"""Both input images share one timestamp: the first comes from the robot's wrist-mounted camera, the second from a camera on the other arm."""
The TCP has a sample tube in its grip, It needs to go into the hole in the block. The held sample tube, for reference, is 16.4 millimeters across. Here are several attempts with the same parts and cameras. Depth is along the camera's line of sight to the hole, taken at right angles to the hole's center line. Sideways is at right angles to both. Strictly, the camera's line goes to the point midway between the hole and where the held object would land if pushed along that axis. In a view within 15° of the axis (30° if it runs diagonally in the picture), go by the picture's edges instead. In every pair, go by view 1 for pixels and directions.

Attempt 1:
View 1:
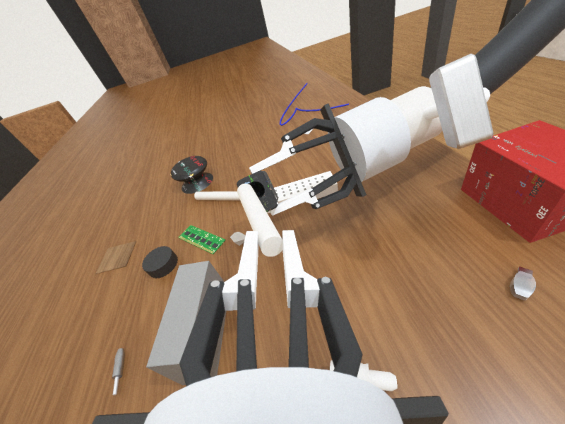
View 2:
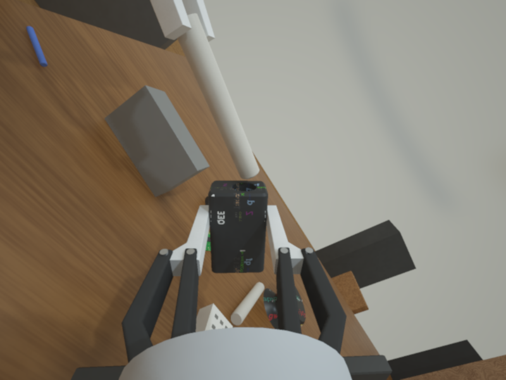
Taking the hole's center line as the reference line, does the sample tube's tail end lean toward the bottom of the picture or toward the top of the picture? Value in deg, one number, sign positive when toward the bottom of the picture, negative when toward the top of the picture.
+17
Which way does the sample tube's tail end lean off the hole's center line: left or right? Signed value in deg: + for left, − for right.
-17
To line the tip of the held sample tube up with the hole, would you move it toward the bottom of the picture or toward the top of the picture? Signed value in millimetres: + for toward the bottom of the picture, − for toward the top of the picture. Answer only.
+0.5
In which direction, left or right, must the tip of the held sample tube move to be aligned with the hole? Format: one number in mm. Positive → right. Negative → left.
+10.4
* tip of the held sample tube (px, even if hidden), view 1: x=244, y=190

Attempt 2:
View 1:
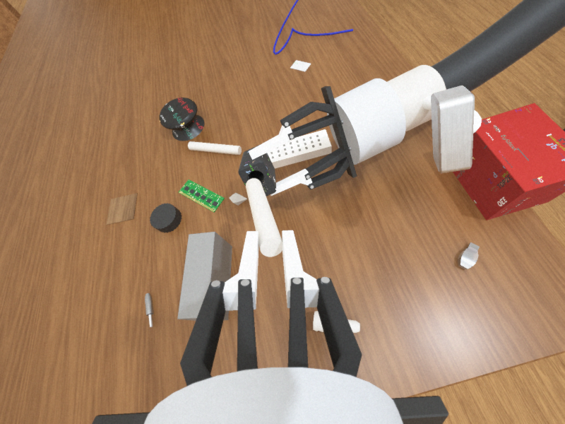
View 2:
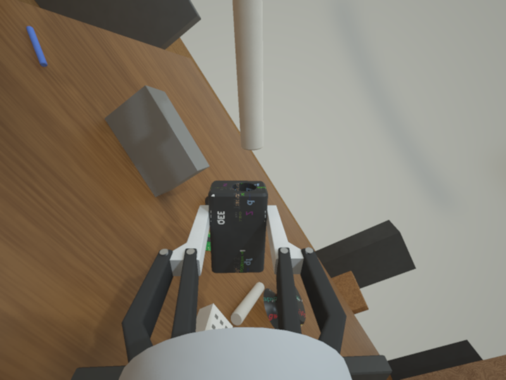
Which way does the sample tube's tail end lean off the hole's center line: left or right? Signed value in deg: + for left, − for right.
-9
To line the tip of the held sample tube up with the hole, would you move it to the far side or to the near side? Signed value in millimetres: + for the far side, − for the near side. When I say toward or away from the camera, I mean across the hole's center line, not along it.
+4.9
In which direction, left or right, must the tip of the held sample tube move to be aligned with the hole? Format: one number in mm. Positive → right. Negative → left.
+2.0
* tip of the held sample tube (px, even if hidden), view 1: x=253, y=185

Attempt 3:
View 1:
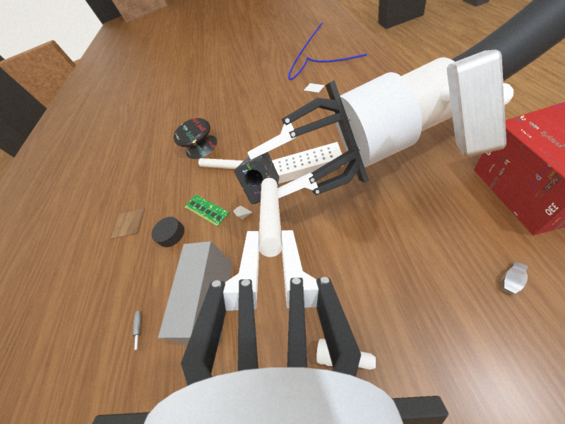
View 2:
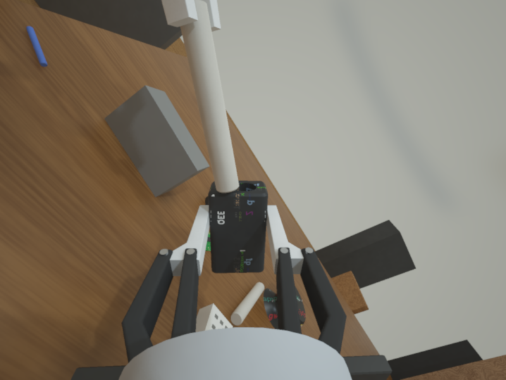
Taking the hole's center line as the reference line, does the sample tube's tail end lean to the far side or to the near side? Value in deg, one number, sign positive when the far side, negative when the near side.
+5
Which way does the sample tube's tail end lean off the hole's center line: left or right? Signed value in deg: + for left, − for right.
-8
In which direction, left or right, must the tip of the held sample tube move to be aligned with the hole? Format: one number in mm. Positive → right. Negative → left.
-17.6
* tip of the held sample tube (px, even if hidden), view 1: x=269, y=184

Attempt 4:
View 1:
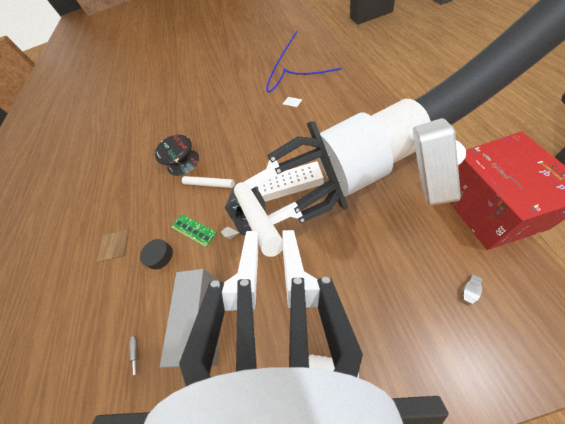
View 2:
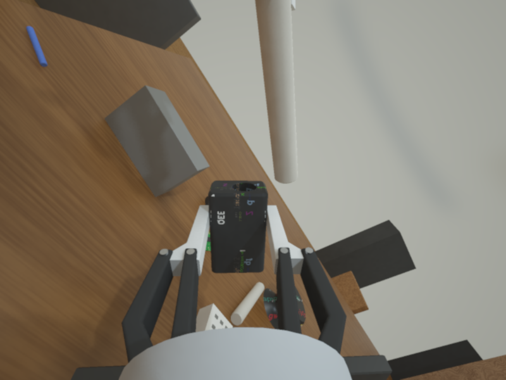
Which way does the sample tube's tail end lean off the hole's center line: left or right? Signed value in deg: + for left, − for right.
-17
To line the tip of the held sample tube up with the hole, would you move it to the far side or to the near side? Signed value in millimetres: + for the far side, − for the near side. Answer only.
+31.6
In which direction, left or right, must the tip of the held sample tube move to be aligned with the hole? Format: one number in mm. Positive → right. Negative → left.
+8.1
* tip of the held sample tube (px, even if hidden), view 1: x=241, y=189

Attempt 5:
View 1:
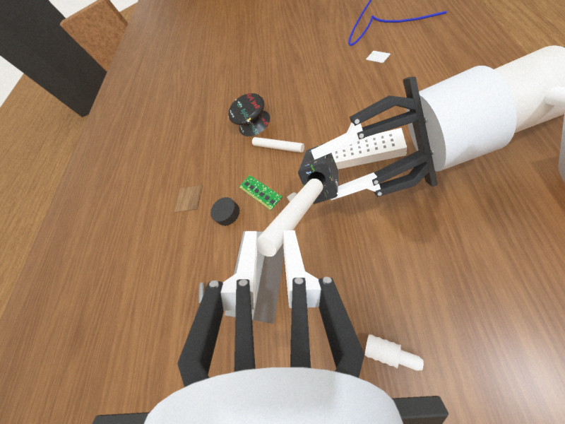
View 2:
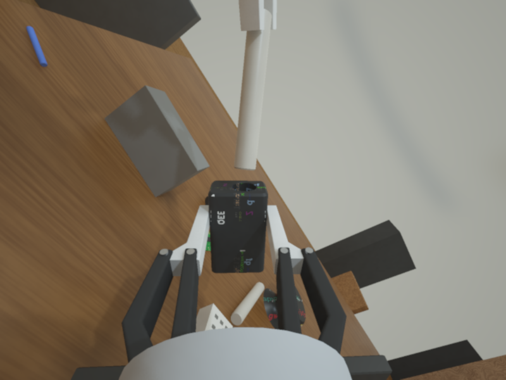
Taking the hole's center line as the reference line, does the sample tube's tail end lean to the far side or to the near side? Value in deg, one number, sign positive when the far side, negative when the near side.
+2
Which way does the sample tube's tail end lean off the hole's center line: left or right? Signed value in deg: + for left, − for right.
+14
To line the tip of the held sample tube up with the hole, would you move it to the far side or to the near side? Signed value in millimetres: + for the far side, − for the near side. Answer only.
0.0
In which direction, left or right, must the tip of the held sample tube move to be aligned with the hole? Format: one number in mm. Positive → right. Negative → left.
0.0
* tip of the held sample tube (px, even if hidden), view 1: x=315, y=185
